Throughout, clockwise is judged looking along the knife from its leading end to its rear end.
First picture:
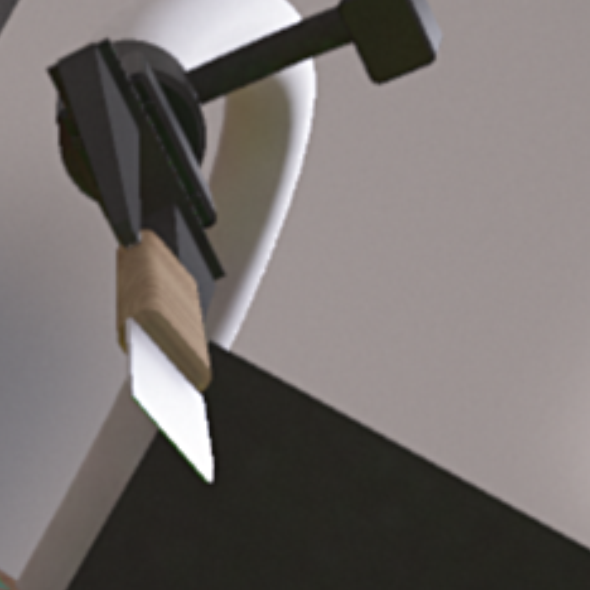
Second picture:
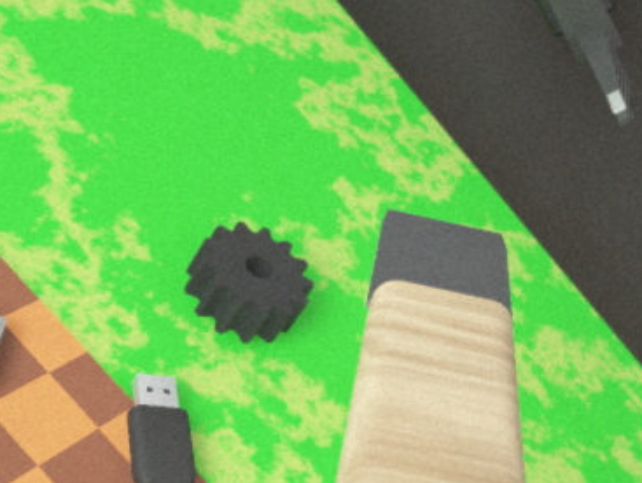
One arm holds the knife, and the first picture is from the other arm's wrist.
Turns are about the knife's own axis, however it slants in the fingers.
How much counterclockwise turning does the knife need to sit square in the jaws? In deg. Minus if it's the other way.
-13
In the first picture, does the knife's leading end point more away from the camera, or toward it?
Toward
